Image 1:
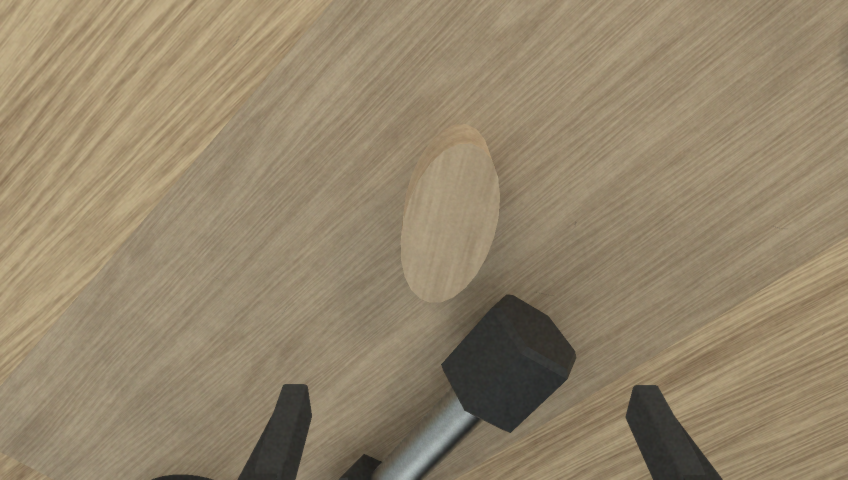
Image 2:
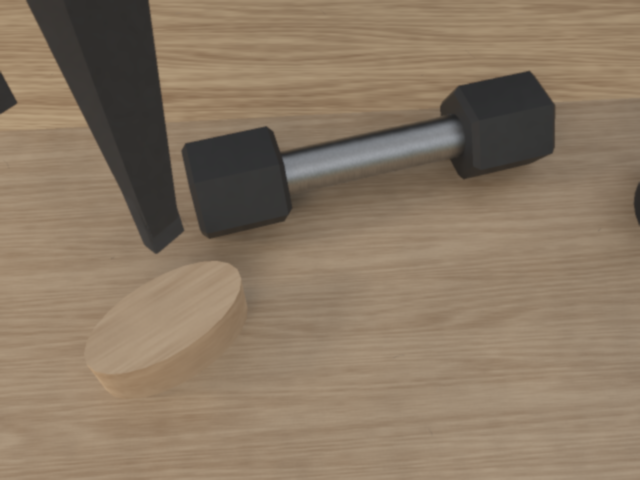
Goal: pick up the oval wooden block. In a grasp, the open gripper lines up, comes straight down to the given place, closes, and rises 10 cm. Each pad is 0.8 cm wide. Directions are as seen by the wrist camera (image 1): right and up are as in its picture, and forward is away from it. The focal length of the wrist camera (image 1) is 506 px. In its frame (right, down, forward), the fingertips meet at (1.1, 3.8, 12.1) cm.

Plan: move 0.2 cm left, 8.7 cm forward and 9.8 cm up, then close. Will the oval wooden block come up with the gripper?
No

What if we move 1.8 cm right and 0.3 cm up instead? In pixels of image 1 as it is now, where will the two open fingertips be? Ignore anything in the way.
(386, 388) and (704, 389)
